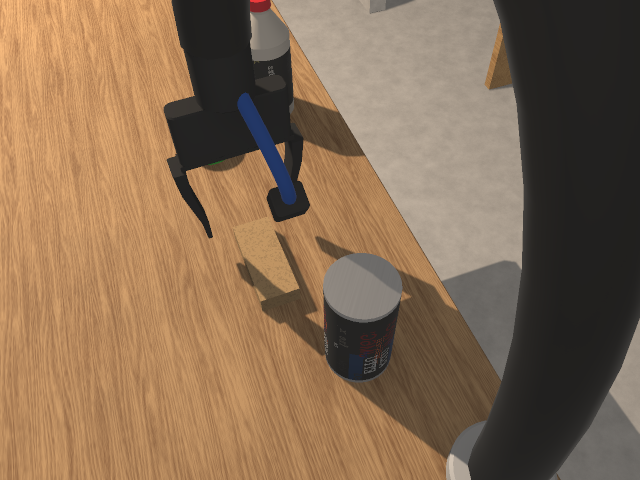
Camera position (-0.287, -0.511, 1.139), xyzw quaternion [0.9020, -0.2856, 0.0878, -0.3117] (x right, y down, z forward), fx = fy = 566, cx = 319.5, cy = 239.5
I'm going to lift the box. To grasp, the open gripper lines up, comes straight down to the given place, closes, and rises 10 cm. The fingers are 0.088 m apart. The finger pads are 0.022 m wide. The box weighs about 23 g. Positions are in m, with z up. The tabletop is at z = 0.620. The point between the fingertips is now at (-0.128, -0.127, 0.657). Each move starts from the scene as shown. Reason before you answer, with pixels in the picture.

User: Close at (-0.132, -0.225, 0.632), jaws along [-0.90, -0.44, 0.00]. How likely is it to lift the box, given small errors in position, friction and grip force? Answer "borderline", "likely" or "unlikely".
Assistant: Open fingertips: (273, 324) and (315, 262)
Their height above the table: 0.012 m
Way in: clear.
The fingers overlap it by 0.008 m from their tips.
They meet a corner or a slope.
That's too steep for friction to hold.
Answer: unlikely

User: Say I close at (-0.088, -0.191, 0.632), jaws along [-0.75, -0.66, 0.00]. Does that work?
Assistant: Open fingertips: (301, 283) and (321, 222)
Their height above the table: 0.012 m
Way in: a finger hits the box at (290, 281).
Answer: No

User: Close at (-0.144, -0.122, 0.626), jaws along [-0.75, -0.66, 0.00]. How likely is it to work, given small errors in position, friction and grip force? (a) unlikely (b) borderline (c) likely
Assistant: Open fingertips: (224, 268) and (249, 210)
Their height above the table: 0.006 m
Way in: clear.
The fingers overlap it by 0.014 m from their tips.
They meet a corner or a slope.
That's too steep for friction to hold.
Answer: a
